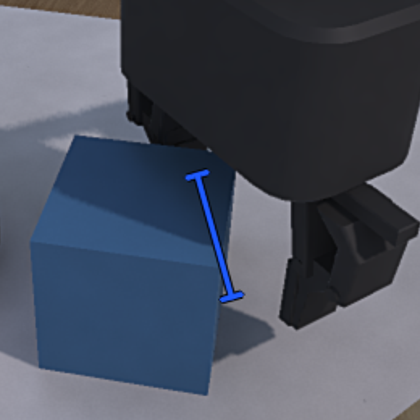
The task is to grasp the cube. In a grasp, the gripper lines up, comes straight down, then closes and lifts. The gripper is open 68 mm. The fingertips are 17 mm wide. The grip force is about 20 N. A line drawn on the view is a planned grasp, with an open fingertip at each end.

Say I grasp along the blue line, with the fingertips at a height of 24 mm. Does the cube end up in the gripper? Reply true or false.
false
